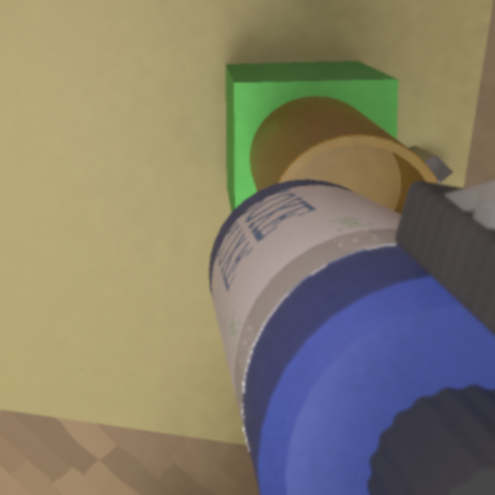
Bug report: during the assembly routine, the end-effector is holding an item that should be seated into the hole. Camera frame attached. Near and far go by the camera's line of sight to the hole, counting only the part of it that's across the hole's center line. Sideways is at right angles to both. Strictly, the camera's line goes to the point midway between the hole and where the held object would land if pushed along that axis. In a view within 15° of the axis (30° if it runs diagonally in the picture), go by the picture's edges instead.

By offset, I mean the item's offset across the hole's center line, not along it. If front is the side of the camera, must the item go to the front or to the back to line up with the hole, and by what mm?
To the back, 28 mm.
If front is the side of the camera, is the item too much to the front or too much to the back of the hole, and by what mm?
Too much to the front, 28 mm.
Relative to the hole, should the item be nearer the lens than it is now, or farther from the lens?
Farther
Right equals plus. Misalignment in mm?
-16 mm
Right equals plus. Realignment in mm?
16 mm
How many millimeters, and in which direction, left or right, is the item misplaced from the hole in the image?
16 mm, left
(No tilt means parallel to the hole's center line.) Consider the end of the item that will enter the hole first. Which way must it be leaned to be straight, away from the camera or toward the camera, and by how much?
Toward the camera, 6°
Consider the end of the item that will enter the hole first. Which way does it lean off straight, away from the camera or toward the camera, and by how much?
Away from the camera, 6°
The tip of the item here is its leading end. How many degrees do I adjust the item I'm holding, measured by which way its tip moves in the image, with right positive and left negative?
6°
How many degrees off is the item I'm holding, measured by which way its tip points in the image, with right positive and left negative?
-6°
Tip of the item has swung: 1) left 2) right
1
